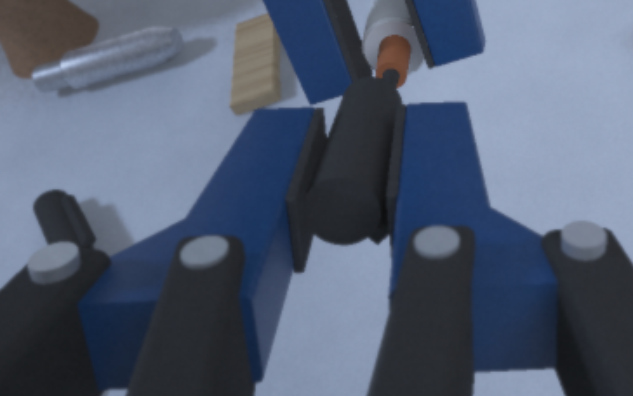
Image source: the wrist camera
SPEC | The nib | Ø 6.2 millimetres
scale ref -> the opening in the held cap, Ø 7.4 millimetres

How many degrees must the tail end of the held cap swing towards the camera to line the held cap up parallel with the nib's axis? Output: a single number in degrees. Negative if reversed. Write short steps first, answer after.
Leading end at [372, 103]
30 mm back along its center line: [343, 205]
If it were straight, that would be at [350, 224]
The difference has a component of 16.3 px towards the camera
At about 6.22 px/mm, that's 16.3 / 6.22 = 2.6 mm
Its tail end leans asin(2.6 / 30) = 5° that way, so its leading end points away from the camera
Answer: -5

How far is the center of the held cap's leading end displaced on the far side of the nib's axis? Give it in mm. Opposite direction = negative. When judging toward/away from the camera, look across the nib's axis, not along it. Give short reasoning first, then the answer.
Leading end at [372, 103], nib at [388, 95]
Gap along the axis ≈ 3.8 mm
Pushed straight on, it lands at [374, 91]
Its miss has a component of 2.0 px towards the camera
Scale that way ≈ 5.09 px/mm
Offset = 2.0 / 5.09 = 0.4 mm
Answer: -0.4

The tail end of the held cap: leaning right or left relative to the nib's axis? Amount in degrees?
left, 3 degrees

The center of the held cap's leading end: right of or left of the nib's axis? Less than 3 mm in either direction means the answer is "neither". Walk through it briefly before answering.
Leading end at [372, 103], nib at [388, 95]
Gap along the axis ≈ 3.8 mm
Pushed straight on, it lands at [374, 91]
Its miss has a component of 14.1 px left
Scale that way ≈ 5.92 px/mm
Offset = 14.1 / 5.92 = 2.4 mm
Answer: neither

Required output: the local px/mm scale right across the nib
5.9
